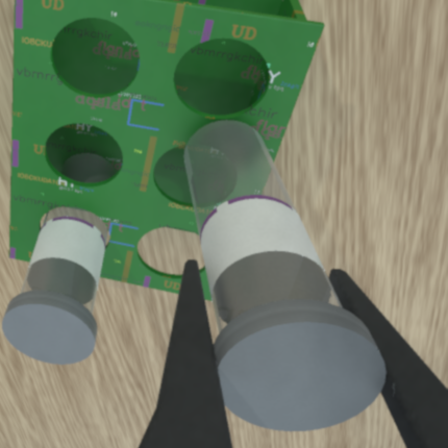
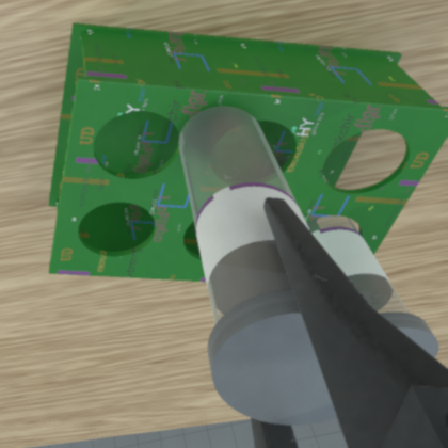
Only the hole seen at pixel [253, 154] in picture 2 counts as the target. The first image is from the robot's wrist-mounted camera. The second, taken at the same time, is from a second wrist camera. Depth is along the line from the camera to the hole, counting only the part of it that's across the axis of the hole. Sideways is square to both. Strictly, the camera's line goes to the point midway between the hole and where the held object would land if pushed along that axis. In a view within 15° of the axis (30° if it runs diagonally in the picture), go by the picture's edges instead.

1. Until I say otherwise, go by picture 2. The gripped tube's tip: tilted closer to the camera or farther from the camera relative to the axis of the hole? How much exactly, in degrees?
Farther, 9°
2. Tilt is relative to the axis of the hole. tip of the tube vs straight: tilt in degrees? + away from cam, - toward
+9°
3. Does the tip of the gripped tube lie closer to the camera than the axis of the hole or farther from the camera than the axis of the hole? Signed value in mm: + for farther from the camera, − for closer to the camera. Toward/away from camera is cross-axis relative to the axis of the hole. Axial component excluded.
-13.8
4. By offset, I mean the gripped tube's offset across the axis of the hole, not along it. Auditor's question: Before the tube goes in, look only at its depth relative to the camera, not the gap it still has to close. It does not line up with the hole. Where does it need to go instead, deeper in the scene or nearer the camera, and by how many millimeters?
Deeper in the scene, 13.8 mm
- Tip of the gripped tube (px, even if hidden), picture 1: [223, 153]
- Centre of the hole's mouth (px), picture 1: [194, 177]
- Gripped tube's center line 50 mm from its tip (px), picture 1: [258, 258]
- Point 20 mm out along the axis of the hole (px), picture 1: [194, 216]
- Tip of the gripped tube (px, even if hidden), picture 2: [219, 140]
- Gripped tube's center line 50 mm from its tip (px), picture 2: [255, 247]
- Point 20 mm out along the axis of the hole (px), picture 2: [273, 196]
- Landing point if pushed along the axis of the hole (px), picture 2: [217, 135]
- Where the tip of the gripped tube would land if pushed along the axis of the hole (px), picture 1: [223, 149]
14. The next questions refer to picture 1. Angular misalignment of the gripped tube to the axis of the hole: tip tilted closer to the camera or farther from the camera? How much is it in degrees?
Farther, 5°
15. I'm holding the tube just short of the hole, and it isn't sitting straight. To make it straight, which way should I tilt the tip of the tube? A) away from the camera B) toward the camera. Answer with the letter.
B
